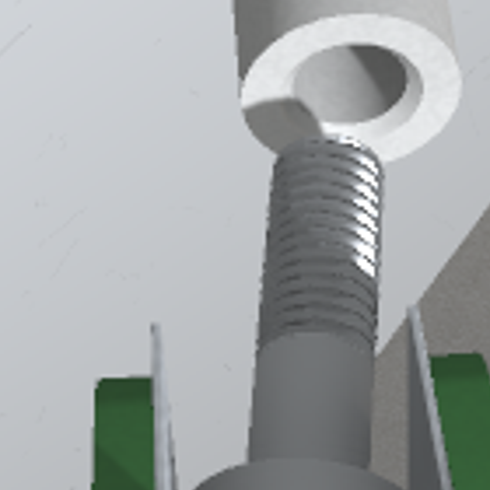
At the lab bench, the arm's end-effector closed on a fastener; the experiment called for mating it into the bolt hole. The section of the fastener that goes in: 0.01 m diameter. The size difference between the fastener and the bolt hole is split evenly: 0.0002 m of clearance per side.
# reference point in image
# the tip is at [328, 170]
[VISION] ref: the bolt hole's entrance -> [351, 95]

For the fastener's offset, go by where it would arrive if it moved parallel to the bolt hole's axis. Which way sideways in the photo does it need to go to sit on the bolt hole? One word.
right
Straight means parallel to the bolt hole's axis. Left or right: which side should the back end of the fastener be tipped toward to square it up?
Right
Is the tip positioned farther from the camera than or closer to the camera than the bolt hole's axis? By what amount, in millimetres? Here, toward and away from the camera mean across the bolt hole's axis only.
farther, 0.5 mm
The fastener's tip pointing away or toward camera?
away
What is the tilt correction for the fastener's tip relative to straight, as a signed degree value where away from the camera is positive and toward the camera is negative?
-1.5°
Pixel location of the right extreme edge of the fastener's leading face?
[383, 168]
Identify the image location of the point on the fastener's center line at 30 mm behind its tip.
[308, 454]
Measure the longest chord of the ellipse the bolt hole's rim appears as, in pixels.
116 px
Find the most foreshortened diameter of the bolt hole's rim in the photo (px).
80 px
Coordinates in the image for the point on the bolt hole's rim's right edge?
[408, 87]
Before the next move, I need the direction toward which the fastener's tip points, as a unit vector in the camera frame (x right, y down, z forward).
[0.07, -0.82, 0.57]
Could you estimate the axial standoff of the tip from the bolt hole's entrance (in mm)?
7.9 mm
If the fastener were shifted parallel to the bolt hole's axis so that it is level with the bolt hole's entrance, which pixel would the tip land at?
[320, 103]
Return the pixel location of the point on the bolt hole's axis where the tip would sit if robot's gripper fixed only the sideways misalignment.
[359, 162]
